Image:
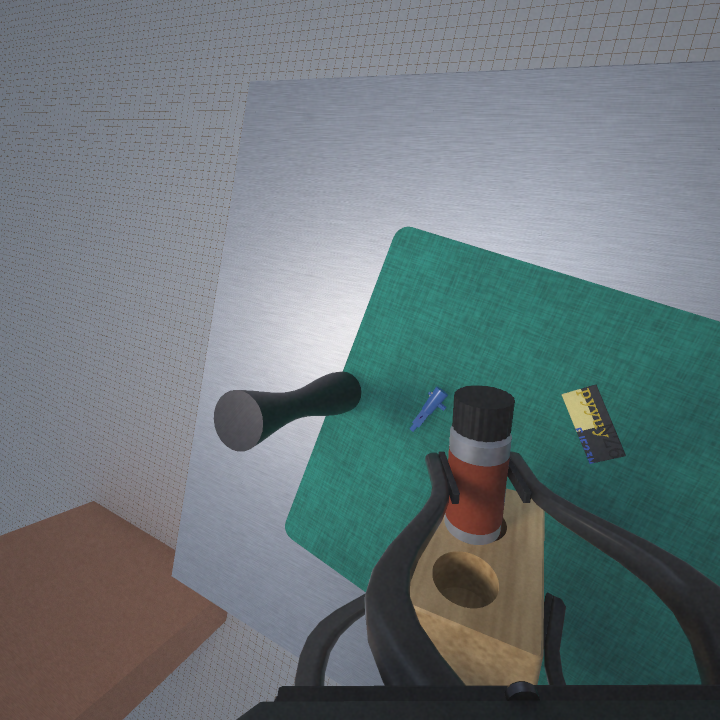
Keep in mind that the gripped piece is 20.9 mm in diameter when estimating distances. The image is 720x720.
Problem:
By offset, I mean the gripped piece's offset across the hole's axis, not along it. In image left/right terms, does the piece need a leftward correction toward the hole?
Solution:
Yes
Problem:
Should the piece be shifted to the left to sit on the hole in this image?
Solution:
Yes
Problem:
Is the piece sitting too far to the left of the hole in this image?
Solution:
No
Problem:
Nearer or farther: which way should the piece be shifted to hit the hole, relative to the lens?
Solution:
Nearer
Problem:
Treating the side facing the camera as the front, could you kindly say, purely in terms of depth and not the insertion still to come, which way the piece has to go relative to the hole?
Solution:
Toward the front
